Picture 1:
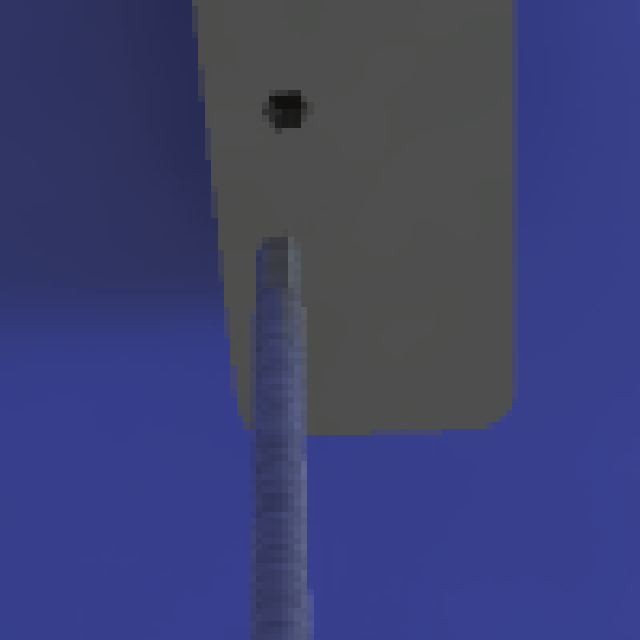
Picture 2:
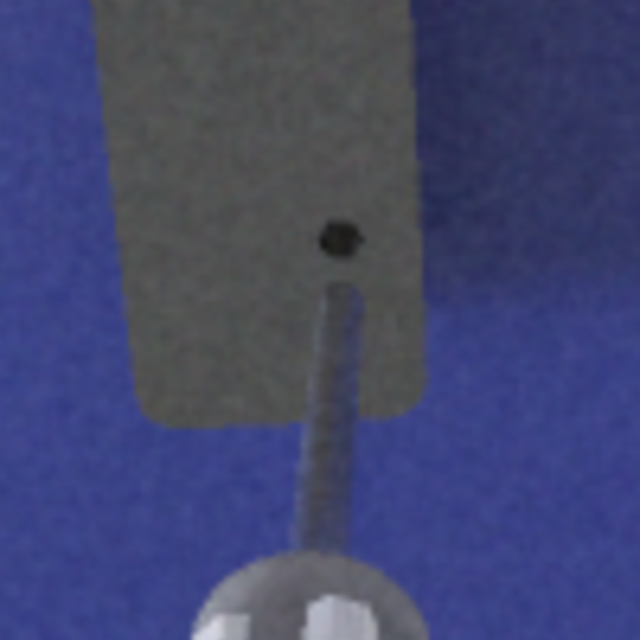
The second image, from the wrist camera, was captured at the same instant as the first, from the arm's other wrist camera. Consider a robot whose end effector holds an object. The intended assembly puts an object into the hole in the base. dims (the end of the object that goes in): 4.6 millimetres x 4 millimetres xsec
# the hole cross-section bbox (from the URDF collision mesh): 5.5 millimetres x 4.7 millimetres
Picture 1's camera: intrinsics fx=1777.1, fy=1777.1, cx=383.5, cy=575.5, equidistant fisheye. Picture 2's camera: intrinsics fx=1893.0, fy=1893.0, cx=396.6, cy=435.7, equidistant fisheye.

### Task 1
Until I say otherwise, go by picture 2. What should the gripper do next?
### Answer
Shift the object 3.7 mm to the far side. Then push it straight in.
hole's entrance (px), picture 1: [286, 110]
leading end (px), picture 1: [278, 251]
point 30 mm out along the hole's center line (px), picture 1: [278, 243]
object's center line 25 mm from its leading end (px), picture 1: [278, 399]
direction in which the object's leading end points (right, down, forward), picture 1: [-0.05, -0.68, 0.73]
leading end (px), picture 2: [341, 299]
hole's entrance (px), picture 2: [340, 240]
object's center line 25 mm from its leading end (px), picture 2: [332, 405]
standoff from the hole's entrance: 25.1 mm
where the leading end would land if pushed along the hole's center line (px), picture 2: [342, 209]
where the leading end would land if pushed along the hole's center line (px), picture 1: [285, 140]

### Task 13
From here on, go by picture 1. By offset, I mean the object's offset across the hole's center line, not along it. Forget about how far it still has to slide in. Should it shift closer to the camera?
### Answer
Yes

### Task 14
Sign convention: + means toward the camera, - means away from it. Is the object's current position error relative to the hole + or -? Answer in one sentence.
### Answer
The error is -.

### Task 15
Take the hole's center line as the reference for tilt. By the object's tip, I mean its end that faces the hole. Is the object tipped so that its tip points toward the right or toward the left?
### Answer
Its tip points toward the left.

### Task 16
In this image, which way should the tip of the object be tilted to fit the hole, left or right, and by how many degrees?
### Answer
Right, 2 degrees
